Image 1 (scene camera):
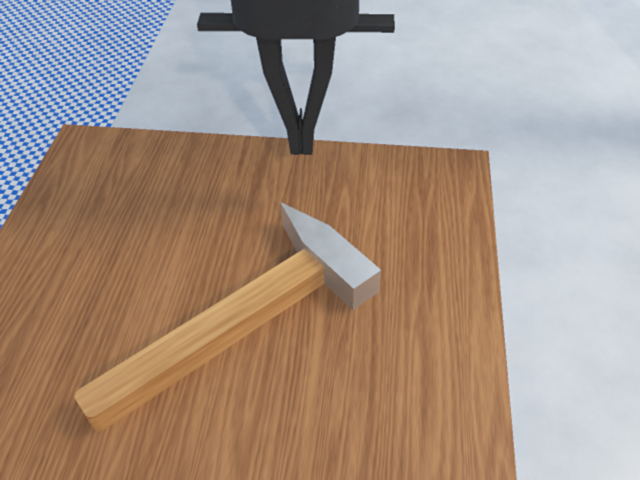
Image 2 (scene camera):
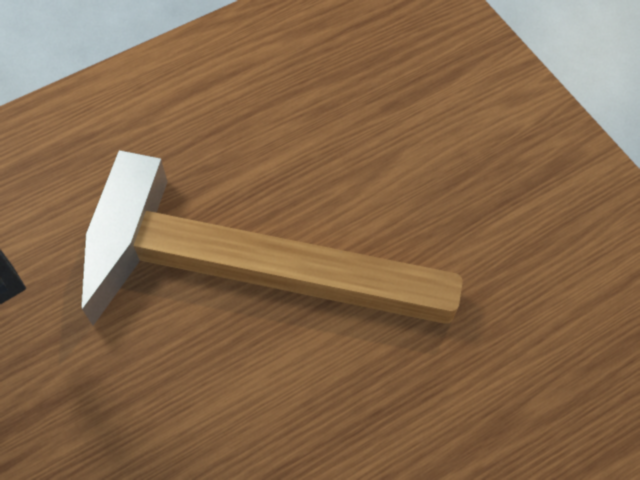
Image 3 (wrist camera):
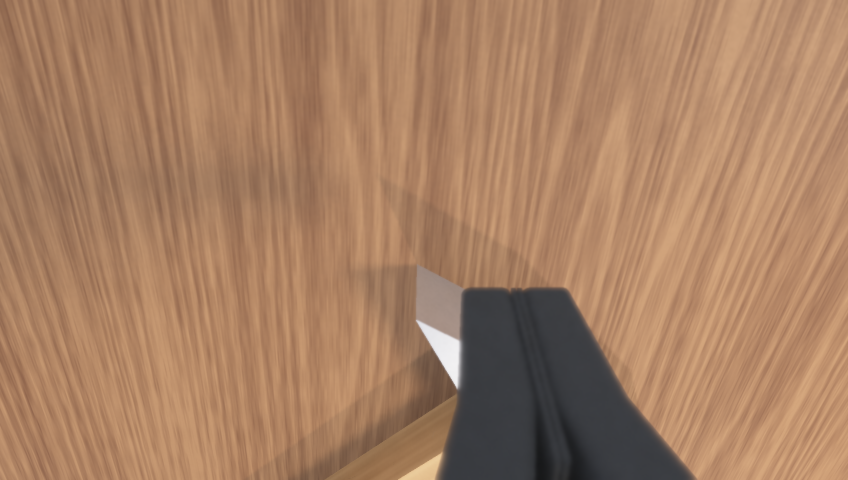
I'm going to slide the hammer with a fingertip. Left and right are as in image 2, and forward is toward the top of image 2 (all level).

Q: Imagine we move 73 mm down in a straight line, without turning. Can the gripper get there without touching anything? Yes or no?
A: No
